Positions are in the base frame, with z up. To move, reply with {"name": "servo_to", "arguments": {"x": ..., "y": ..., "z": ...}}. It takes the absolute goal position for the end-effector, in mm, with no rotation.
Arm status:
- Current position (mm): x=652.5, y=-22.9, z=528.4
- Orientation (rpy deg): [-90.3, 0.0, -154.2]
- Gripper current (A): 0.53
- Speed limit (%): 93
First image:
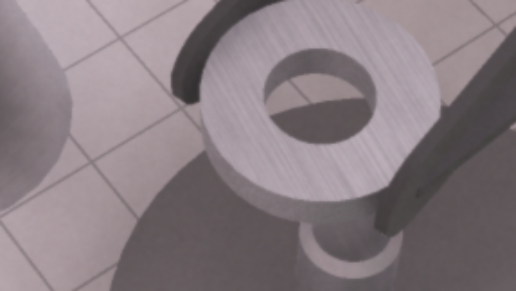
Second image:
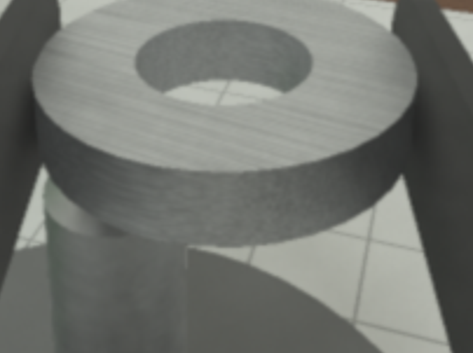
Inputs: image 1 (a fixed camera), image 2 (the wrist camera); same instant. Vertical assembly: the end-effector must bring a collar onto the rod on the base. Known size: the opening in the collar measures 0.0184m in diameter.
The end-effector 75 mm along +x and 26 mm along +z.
{"name": "servo_to", "arguments": {"x": 727.5, "y": -22.9, "z": 554.4}}

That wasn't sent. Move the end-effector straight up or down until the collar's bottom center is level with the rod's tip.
{"name": "servo_to", "arguments": {"x": 652.5, "y": -22.9, "z": 516.2}}
